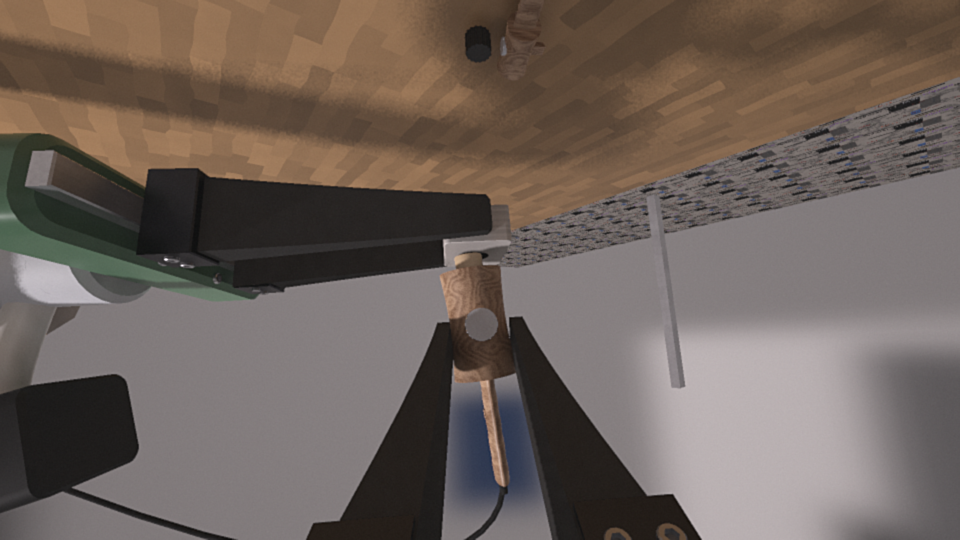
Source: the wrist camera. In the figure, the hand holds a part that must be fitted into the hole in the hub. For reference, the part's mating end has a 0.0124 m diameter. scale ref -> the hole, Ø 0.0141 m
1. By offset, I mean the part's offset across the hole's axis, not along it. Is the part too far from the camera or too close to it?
Too close to the camera, by 5 mm.

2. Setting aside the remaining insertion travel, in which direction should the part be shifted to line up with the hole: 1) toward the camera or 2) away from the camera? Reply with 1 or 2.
2

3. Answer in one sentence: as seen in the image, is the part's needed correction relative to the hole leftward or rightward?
Its needed correction is rightward.

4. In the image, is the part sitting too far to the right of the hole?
No

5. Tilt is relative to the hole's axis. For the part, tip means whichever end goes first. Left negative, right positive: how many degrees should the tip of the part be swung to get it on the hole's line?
4.7°

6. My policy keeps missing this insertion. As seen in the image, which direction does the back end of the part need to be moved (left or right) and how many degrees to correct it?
Left, 4.7 degrees

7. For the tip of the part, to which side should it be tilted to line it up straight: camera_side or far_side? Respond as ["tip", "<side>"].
["tip", "far_side"]
